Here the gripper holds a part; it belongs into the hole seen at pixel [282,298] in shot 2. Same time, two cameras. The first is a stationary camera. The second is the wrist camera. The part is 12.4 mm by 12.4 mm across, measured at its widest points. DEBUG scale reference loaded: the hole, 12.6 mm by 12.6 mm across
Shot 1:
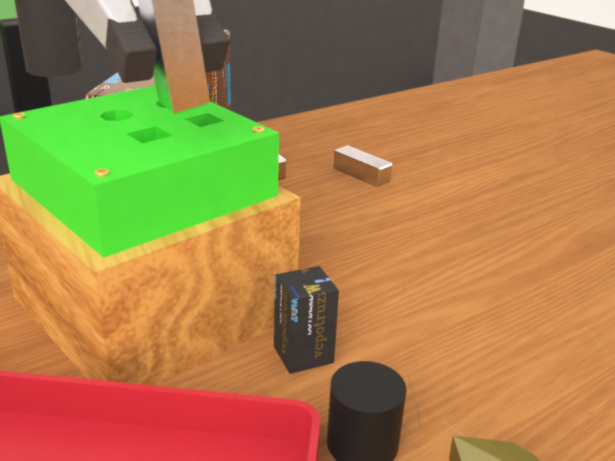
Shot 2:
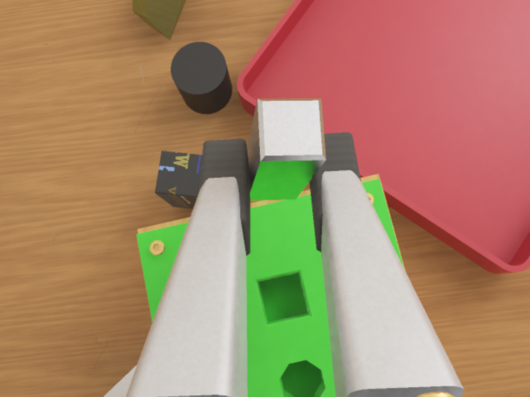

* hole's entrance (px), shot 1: (149, 133)
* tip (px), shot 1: (184, 104)
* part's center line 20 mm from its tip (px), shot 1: (173, 42)
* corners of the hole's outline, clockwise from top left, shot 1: (125, 132), (155, 124), (173, 134), (143, 142)
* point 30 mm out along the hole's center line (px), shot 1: (142, 51)
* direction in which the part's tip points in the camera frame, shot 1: [0.07, 0.82, 0.57]
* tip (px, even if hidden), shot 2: (270, 177)
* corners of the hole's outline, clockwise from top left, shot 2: (256, 281), (299, 271), (309, 315), (266, 324)
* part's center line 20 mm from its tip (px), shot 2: (280, 155)
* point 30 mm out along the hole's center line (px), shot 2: (282, 299)
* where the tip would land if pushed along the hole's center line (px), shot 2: (272, 192)
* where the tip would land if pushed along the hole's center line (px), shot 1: (187, 163)

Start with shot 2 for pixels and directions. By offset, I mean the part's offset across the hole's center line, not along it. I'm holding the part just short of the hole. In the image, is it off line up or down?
up

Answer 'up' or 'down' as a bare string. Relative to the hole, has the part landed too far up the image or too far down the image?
up

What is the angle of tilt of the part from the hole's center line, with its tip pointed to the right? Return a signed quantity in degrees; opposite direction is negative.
-8

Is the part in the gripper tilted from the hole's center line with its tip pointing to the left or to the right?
left

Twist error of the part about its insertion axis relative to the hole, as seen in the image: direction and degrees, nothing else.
clockwise 10°

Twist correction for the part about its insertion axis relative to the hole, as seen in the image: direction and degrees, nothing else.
counterclockwise 10°

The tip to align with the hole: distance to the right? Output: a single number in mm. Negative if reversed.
2.9

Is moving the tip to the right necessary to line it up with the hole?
yes

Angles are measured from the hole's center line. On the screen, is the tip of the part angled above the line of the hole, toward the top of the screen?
No

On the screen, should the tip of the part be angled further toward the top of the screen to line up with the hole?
Yes

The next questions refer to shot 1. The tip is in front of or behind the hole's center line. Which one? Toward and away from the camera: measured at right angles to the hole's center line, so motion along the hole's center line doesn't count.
in front

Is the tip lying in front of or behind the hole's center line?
in front
